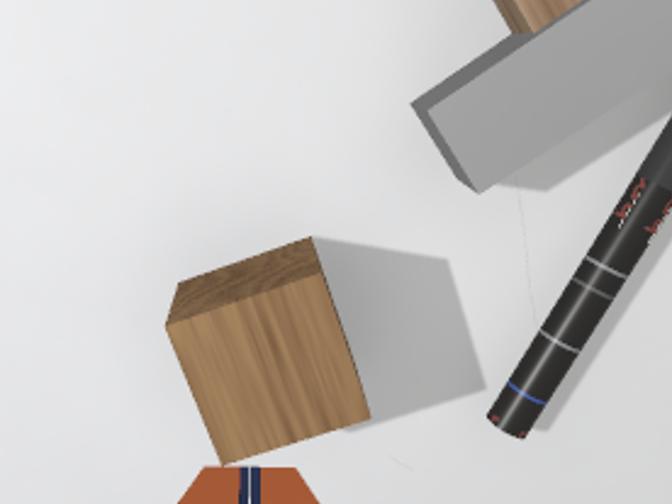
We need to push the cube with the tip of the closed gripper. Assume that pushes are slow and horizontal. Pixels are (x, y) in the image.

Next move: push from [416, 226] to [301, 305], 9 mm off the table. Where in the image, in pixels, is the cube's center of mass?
[268, 345]

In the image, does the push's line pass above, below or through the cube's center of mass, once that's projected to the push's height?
Through it

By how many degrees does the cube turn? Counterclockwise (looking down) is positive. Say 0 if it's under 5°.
0
